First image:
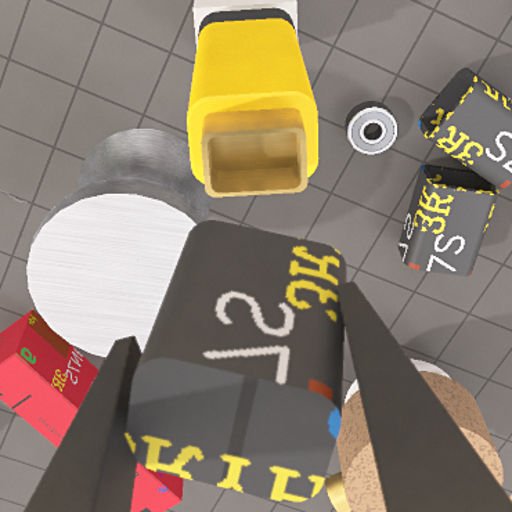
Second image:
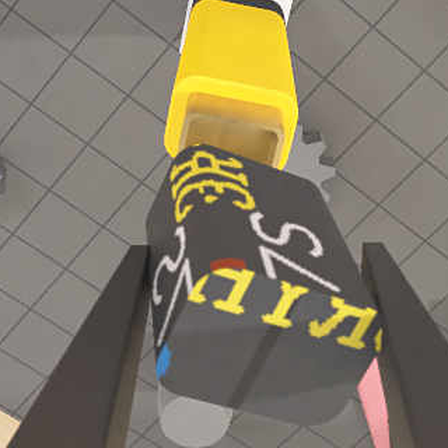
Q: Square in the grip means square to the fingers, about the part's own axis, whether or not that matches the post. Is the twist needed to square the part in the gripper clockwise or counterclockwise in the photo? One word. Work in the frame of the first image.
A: counterclockwise
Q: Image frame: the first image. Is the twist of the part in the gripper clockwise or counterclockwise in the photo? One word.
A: clockwise
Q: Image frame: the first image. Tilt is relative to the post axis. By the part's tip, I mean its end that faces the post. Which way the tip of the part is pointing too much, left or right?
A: It points too much to the right.
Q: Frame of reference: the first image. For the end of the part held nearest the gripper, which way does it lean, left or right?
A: left
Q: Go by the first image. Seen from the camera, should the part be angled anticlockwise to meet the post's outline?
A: Yes
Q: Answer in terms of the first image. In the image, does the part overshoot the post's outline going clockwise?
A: Yes.
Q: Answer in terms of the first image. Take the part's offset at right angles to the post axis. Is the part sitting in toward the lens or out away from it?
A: out
